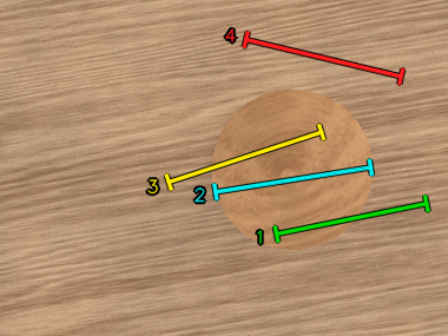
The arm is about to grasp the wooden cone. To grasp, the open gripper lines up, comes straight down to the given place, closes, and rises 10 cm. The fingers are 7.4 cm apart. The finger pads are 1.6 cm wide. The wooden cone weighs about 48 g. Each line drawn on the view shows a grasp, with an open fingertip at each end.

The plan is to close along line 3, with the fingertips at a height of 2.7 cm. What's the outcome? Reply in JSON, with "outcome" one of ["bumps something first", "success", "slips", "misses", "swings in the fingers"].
{"outcome": "slips"}
